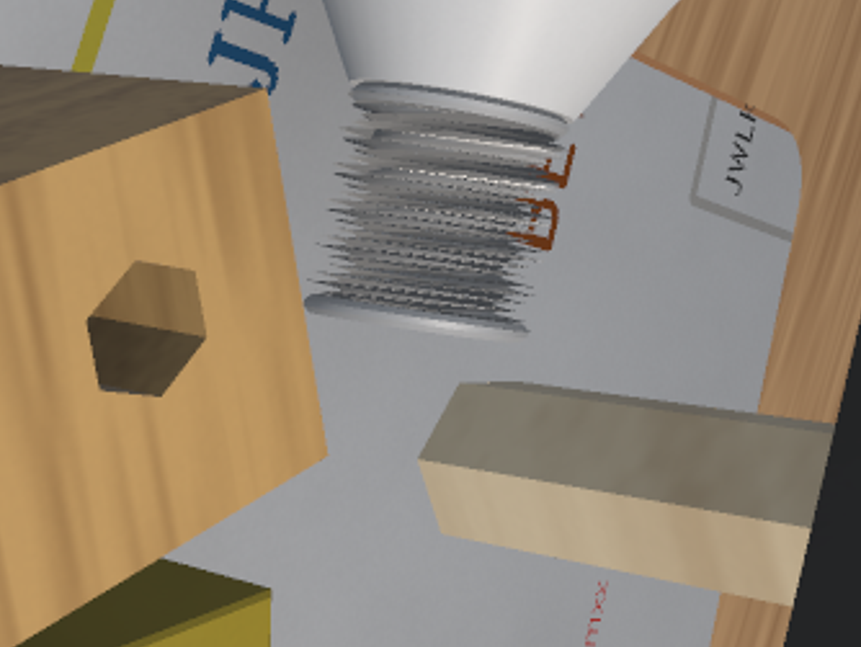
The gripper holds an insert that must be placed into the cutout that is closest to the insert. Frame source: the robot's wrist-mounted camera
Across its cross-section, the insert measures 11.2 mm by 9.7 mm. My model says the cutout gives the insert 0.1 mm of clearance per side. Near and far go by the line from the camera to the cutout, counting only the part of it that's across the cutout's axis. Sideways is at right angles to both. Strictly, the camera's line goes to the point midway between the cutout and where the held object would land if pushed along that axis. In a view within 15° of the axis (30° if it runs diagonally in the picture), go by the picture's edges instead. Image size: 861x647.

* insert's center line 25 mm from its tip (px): (763, 503)
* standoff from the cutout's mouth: 0.0357 m
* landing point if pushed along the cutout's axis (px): (129, 381)
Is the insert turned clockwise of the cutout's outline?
No.
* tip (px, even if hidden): (476, 454)
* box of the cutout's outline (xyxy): [87, 261, 205, 396]
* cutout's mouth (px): (148, 329)
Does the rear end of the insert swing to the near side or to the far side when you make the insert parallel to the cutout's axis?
far side
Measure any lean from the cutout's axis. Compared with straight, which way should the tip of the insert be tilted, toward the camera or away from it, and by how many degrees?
Toward the camera, 6°
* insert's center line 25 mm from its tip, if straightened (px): (784, 519)
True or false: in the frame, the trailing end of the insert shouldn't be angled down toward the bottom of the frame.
False
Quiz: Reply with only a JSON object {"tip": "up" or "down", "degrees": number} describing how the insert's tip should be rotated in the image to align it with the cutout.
{"tip": "up", "degrees": 2}
